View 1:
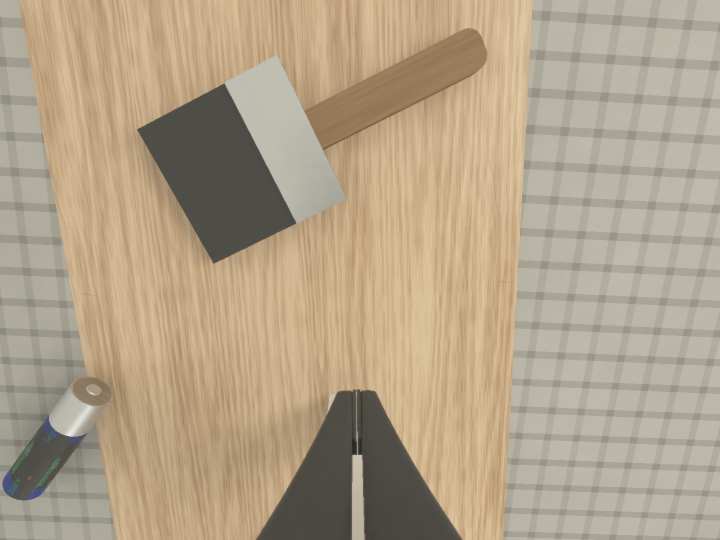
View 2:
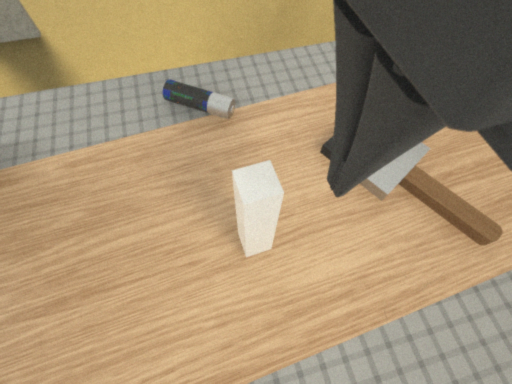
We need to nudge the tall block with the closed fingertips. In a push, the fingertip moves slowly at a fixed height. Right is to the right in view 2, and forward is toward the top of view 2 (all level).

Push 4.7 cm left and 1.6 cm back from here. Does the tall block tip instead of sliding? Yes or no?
Yes

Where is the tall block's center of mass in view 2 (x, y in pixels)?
(255, 218)
